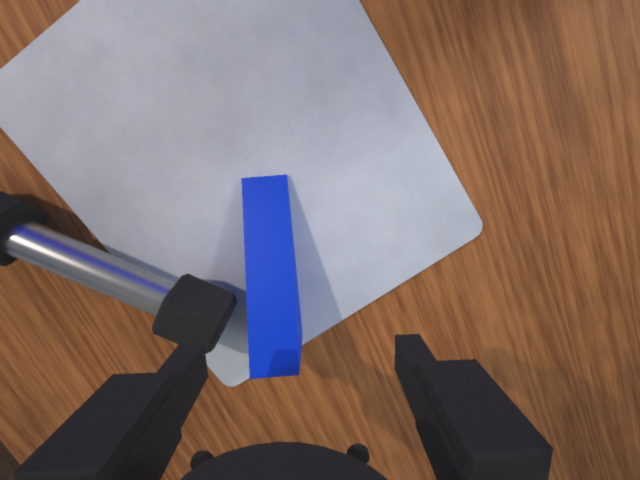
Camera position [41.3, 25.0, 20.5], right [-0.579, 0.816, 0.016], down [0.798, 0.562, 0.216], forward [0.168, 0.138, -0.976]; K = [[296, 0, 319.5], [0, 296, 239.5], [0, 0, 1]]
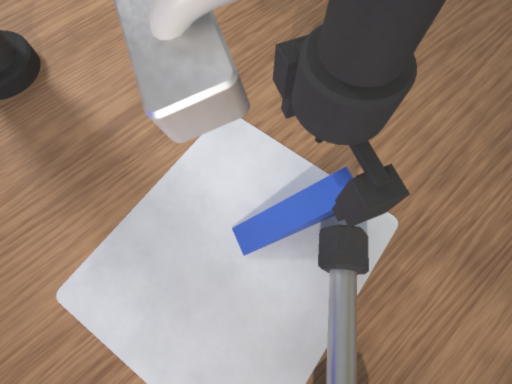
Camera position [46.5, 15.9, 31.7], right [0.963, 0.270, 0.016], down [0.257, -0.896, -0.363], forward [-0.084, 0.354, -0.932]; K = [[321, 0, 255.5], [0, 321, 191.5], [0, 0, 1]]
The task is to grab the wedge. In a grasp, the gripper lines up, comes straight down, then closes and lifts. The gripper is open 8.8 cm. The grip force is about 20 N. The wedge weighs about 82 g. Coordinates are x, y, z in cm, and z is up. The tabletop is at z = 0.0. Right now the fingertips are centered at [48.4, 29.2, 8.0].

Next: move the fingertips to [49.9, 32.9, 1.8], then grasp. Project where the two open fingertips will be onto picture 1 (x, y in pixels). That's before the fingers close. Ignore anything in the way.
[274, 347] and [399, 342]

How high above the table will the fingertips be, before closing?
1.8 cm

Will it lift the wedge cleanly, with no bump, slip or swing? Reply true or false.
false
